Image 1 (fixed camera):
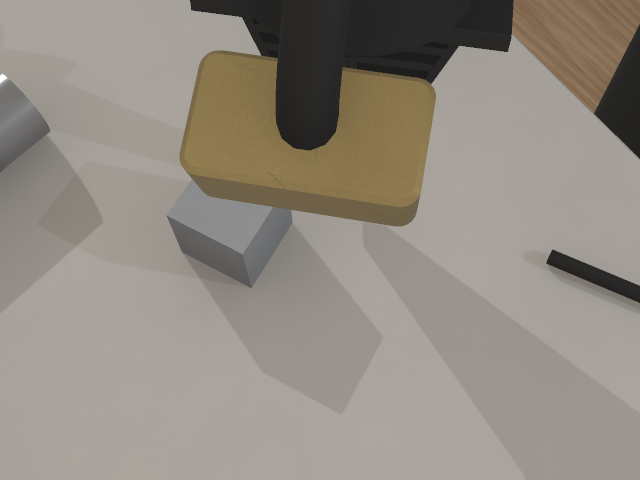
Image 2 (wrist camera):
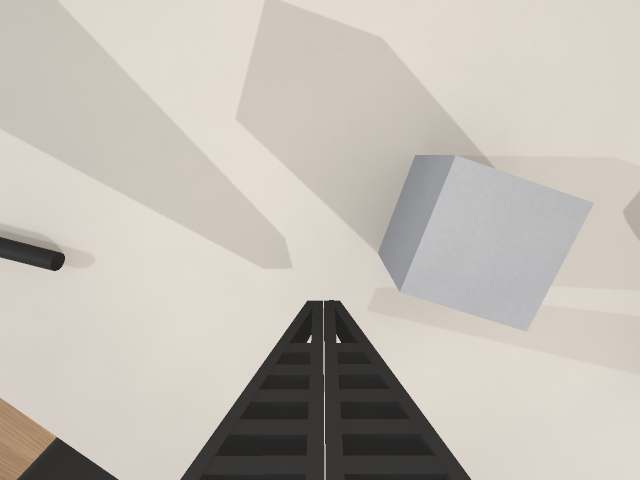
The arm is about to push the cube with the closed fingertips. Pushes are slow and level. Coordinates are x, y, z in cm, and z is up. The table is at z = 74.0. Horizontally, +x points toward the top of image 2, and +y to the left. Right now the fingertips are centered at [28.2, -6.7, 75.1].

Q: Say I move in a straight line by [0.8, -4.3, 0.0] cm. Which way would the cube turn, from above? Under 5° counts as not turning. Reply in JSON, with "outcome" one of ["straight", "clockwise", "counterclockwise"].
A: {"outcome": "counterclockwise"}

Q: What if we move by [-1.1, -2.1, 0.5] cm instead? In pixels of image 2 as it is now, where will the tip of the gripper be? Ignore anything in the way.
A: [397, 356]

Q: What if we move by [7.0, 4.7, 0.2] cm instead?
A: [121, 36]
